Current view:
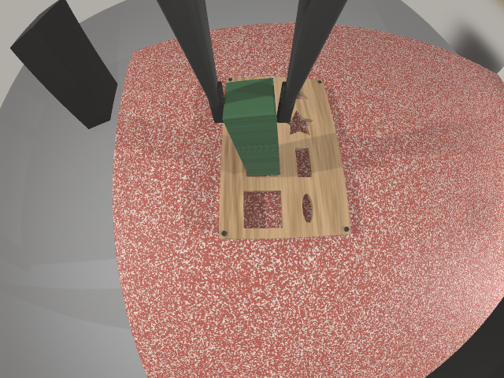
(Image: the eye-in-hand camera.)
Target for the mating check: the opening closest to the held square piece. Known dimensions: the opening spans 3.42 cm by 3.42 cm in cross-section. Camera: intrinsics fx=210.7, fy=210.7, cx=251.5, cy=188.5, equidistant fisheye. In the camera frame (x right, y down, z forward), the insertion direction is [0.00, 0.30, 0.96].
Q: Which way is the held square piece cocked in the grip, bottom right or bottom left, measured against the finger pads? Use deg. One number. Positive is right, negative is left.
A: 8
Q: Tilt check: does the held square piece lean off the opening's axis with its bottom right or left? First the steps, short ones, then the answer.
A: Bottom at (264, 161)
50 mm back along its center line: (258, 137)
If it were straight, that would be at (267, 137)
The difference has a component of 8.6 px left
At about 1.19 px/mm, that's 8.6 / 1.19 = 7.2 mm
Its tail end leans asin(7.2 / 50) = 8° that way, so its bottom points right
Final answer: Right
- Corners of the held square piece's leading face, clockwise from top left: (250, 150), (277, 148), (279, 174), (250, 175)
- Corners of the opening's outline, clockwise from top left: (245, 148), (276, 148), (277, 176), (245, 176)
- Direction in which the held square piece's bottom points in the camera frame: [0.15, 0.29, 0.95]
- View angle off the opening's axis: 25°
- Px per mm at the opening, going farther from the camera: 0.8
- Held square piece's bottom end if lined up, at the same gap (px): (261, 158)
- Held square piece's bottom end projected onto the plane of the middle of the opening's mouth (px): (263, 165)
